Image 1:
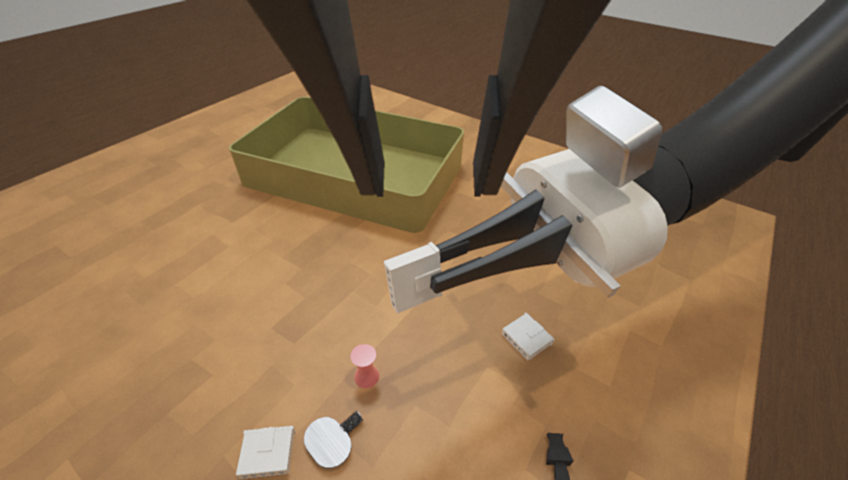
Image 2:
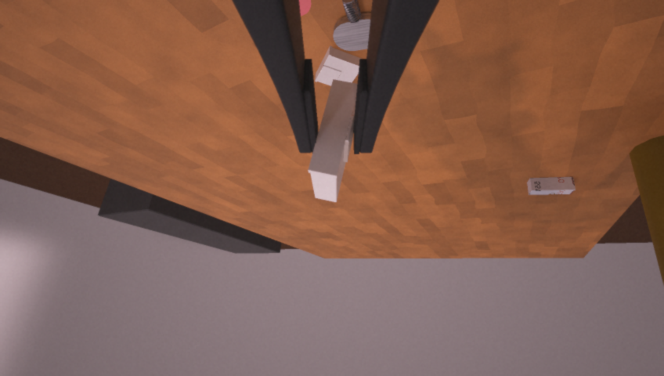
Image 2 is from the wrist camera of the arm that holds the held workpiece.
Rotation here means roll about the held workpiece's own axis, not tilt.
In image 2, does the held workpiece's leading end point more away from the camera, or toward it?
away
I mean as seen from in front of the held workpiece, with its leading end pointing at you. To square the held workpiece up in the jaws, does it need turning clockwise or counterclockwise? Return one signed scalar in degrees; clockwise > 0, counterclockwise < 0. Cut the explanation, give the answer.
13
